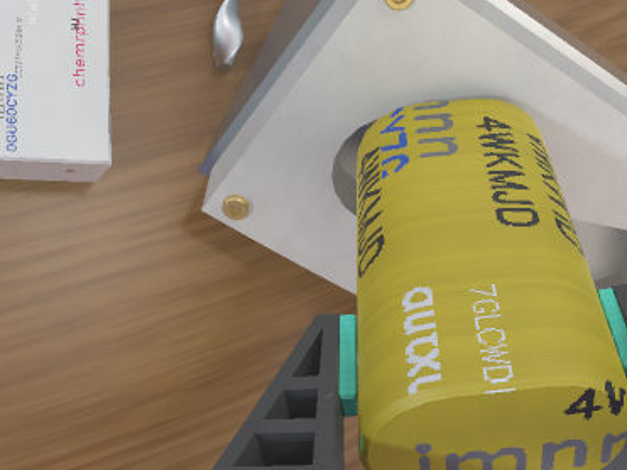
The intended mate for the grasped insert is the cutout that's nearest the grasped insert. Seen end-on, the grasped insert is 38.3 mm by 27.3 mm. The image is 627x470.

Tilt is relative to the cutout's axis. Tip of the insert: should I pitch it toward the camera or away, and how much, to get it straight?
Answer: Away, 3°

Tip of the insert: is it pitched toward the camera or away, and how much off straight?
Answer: Toward, 3°

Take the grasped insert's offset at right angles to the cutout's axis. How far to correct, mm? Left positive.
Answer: 8 mm

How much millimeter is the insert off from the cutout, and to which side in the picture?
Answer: 8 mm to the right

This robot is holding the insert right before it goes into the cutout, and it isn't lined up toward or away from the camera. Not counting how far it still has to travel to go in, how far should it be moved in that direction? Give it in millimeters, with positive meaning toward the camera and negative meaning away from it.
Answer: -7 mm

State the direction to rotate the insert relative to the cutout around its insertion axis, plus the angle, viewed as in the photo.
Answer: clockwise, 40°

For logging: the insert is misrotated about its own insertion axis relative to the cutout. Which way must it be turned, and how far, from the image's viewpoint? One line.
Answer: clockwise 40 degrees

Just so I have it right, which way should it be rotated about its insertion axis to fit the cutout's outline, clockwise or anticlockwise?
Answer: Clockwise

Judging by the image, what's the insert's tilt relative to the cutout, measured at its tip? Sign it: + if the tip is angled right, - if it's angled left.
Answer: 2°

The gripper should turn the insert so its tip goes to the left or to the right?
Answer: So the tip goes to the left.
